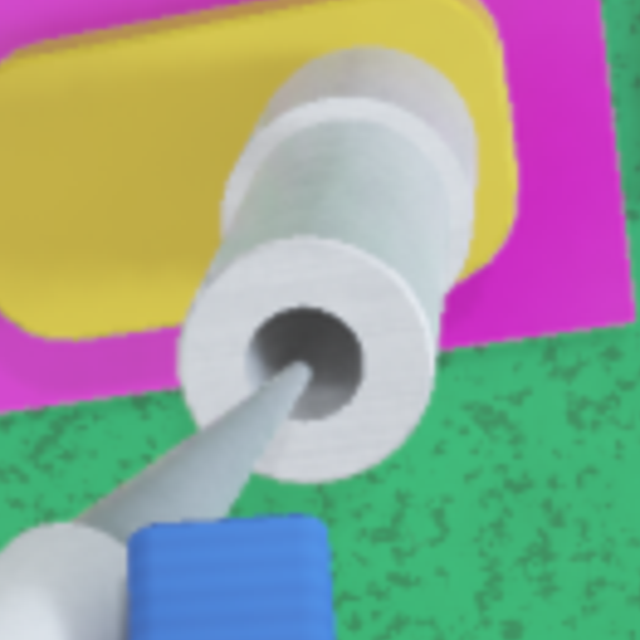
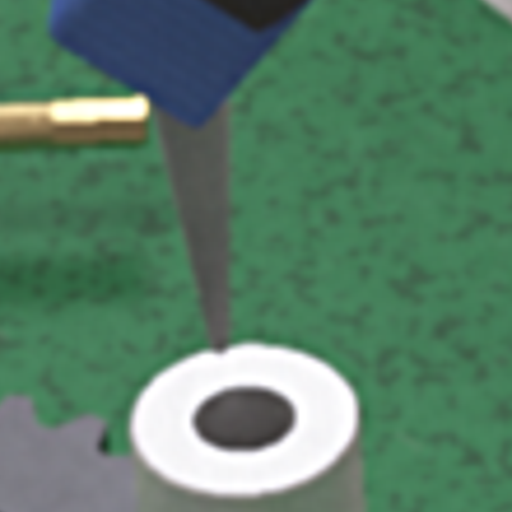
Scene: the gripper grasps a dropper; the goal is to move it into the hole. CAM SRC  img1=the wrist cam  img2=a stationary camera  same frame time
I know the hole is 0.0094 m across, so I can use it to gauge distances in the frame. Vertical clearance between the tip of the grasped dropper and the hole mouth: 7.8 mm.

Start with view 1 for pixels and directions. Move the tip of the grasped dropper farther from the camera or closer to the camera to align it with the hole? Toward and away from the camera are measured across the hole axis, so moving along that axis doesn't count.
Farther

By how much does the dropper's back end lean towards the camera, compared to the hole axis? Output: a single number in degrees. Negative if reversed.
-3

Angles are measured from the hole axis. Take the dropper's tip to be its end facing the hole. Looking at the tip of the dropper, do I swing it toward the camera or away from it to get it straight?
Away
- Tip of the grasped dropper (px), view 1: (299, 373)
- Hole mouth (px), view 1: (304, 364)
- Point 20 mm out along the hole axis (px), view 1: (279, 448)
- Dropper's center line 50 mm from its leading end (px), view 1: (52, 636)
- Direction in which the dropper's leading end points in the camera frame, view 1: [0.39, -0.38, 0.84]
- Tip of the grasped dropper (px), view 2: (220, 348)
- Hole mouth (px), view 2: (244, 418)
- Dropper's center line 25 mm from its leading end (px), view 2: (198, 163)
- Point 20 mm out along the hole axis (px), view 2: (231, 243)
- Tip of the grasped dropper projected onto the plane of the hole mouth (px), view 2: (225, 416)
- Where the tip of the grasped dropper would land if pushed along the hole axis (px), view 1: (307, 343)
